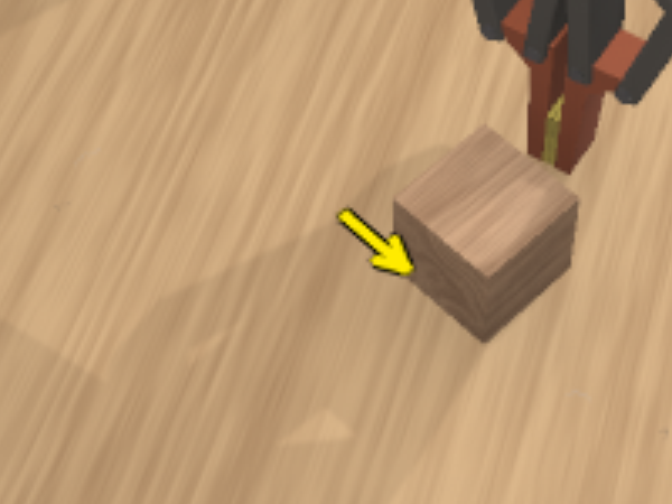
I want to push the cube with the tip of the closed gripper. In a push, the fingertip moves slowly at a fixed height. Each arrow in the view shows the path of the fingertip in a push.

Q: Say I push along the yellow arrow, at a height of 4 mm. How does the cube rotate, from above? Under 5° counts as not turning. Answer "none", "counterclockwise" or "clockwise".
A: counterclockwise
